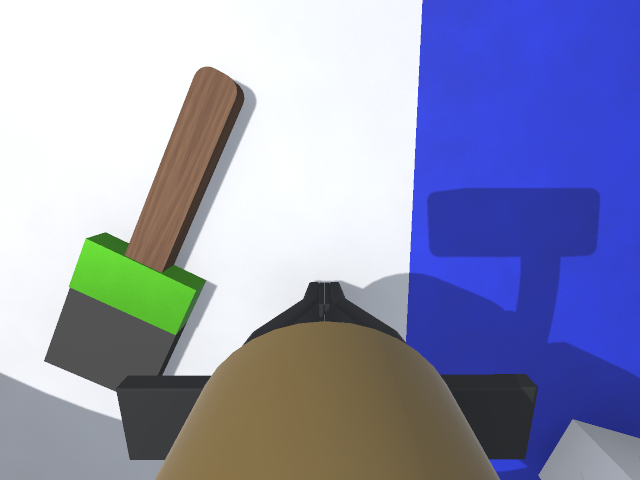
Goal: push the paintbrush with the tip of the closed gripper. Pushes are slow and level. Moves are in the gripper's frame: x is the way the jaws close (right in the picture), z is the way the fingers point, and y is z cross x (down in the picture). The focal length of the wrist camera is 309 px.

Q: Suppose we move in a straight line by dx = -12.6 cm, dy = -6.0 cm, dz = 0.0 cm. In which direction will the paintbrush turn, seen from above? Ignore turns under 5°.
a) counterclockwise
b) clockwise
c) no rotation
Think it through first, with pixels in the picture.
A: The push goes from (324, 303) to (44, 183).
In the picture, it goes mostly left.
The center of mass is at (144, 273).
The push's line passes above the center of mass.
Pushing left, above the center of mass, turns it counterclockwise.
Answer: a

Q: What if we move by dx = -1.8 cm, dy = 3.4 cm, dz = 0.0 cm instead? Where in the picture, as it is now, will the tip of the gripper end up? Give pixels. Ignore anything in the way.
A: (290, 364)
